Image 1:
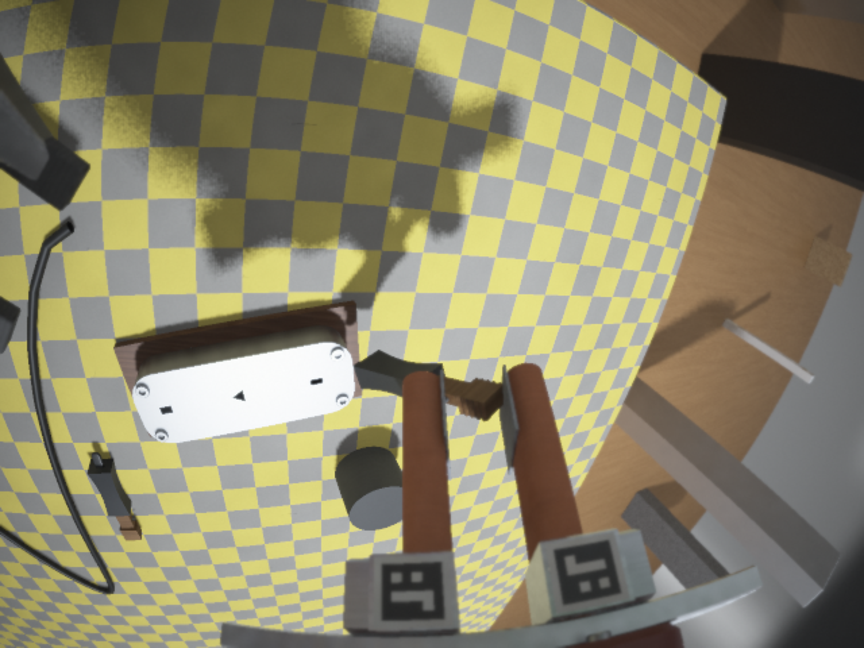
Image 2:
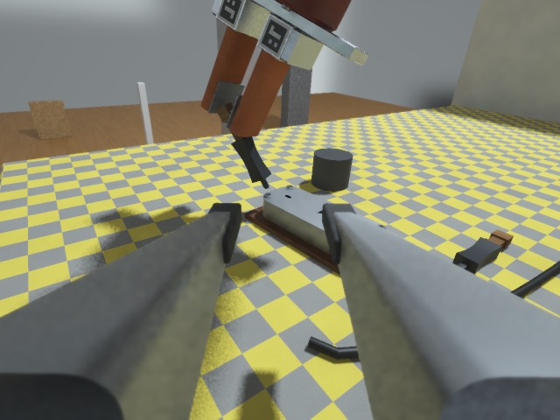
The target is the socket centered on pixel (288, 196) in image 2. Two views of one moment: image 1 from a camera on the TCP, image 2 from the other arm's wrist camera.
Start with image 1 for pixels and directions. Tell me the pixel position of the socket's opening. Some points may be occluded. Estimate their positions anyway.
(316, 381)
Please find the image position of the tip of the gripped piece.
(356, 365)
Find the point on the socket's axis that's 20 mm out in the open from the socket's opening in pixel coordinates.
(327, 415)
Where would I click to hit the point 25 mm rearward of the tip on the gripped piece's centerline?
(402, 378)
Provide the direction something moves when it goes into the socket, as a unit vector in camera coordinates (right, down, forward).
[-0.41, -0.47, 0.78]
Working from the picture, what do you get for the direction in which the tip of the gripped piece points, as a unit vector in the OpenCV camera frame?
[-0.75, -0.11, 0.65]
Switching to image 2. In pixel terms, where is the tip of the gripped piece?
(267, 188)
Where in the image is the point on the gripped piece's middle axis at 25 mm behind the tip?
(250, 156)
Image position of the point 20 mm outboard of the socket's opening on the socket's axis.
(289, 169)
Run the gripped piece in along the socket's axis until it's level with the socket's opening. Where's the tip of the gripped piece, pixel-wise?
(267, 191)
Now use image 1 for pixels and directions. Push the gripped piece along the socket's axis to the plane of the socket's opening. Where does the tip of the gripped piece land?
(354, 361)
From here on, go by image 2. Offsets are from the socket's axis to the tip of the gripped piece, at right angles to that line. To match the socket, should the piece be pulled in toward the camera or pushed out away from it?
Pulled in
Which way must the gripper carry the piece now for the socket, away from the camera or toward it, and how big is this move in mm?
Toward the camera, 7 mm.
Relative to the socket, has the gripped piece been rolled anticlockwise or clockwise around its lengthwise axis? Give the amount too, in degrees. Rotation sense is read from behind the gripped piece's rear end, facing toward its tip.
Unclear from this view: somewhere between 9° clockwise and 20° anticlockwise. I'd look again from closer, or from another side.
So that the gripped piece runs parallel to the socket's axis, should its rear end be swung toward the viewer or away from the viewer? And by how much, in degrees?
7° toward
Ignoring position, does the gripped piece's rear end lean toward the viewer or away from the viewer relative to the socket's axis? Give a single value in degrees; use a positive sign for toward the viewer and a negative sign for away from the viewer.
-7
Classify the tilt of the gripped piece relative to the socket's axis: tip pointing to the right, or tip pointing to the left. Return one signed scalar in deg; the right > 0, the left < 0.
+29
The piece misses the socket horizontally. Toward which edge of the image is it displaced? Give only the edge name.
left
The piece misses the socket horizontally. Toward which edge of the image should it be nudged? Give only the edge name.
right
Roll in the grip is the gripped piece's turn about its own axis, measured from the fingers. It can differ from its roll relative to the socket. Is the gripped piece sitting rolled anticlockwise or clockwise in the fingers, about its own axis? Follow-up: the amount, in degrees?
Can't tell exactly from this view: somewhere between 2° clockwise and 28° anticlockwise. I'd look again from closer, or from another side.
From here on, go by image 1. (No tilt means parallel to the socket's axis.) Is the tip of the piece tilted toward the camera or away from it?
away
